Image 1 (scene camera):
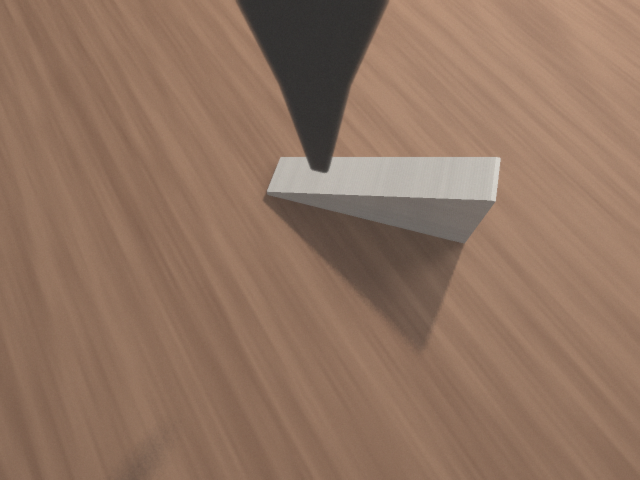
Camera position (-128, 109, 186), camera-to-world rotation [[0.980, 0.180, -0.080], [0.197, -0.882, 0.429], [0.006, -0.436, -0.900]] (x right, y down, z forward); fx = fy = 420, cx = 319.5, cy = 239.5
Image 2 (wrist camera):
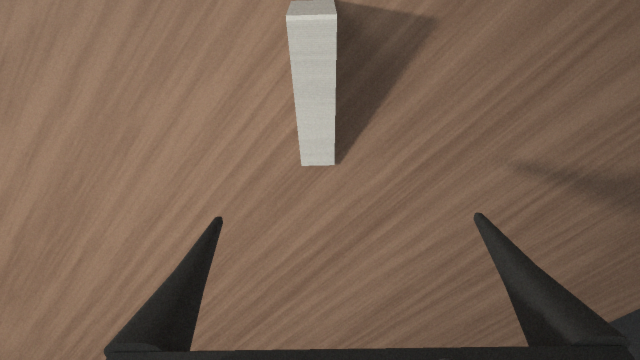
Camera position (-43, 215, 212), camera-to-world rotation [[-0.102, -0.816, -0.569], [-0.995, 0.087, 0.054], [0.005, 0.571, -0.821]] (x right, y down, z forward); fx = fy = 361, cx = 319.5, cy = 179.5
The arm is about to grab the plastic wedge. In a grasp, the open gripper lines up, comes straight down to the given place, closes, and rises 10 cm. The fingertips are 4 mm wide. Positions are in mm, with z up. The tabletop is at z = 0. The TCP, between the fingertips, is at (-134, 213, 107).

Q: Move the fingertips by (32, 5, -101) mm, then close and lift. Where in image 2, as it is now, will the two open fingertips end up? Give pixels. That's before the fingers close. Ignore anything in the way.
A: (239, 59) and (409, 56)

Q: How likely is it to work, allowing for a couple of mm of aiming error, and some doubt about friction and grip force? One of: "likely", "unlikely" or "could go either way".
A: likely

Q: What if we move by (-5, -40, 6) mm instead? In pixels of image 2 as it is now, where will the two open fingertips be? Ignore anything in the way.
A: (327, 231) and (587, 228)

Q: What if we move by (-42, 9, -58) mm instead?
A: (247, 209) and (412, 206)
